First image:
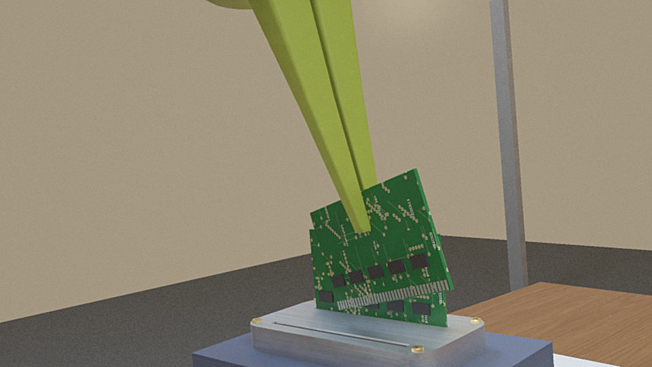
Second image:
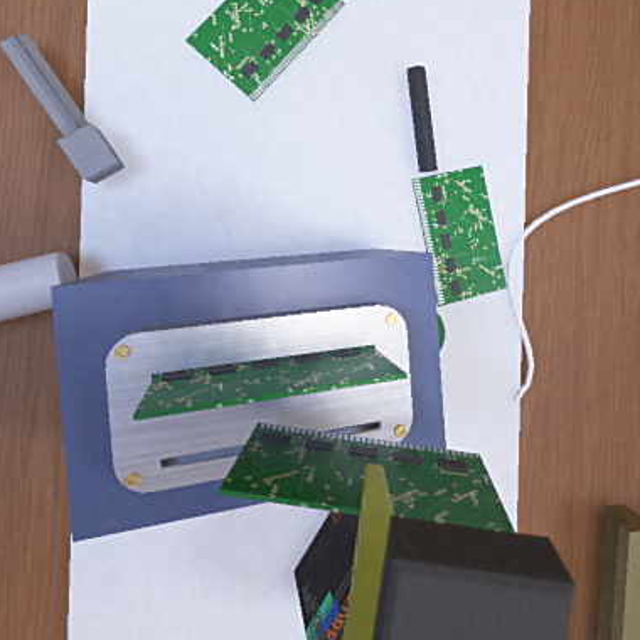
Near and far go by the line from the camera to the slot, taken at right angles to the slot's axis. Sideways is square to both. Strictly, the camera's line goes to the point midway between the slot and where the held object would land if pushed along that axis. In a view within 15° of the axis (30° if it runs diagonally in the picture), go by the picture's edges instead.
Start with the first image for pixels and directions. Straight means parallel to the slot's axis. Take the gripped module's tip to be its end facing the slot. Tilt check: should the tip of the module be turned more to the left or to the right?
left
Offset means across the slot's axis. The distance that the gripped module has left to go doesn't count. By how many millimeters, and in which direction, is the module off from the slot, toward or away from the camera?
18.1 mm toward the camera
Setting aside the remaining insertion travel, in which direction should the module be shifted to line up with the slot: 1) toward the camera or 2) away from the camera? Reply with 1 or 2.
2
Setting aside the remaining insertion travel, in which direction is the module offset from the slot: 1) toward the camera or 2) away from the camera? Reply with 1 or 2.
1
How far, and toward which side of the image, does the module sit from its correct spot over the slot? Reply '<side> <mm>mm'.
right 23.7mm
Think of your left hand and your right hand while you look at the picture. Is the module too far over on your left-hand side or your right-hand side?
It's too far over on the right-hand side.
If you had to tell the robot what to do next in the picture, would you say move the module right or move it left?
I'd say move it left.
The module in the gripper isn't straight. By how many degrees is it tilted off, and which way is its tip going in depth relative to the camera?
10.0°, tip toward the camera
